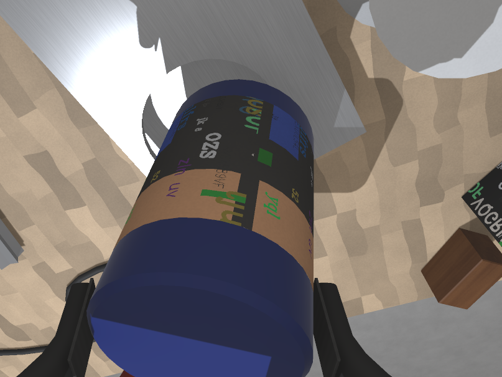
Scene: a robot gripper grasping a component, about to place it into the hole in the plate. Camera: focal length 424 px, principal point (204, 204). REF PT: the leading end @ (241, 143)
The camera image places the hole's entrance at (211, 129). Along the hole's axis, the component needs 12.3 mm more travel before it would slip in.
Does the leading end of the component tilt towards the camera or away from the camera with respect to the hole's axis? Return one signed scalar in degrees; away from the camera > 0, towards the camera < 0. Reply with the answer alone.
-4

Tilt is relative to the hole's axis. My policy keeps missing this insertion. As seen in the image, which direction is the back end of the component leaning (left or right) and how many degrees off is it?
Left, 11 degrees

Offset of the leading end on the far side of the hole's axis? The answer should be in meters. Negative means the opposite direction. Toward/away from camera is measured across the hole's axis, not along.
0.0017
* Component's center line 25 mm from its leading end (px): (232, 180)
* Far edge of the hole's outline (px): (217, 186)
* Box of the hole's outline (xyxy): [141, 59, 281, 186]
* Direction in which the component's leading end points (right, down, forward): [0.19, -0.66, 0.72]
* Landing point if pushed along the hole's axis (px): (239, 129)
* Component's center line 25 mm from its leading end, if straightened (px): (245, 176)
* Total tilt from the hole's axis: 12°
